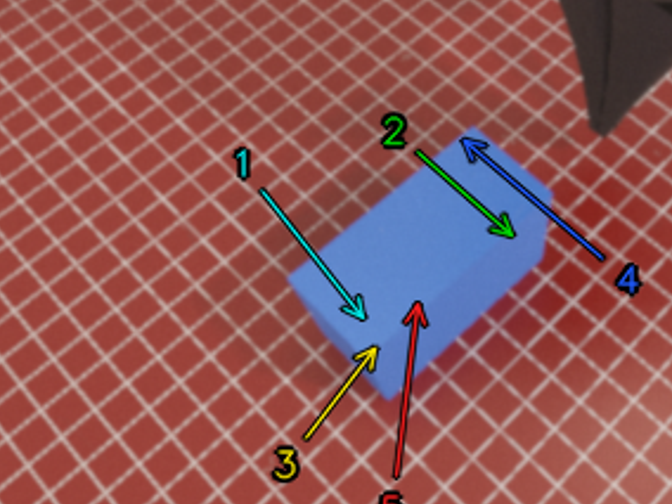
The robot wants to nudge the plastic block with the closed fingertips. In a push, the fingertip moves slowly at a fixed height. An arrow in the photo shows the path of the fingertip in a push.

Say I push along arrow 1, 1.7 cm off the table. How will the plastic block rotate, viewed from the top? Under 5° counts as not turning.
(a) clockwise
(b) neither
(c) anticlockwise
c
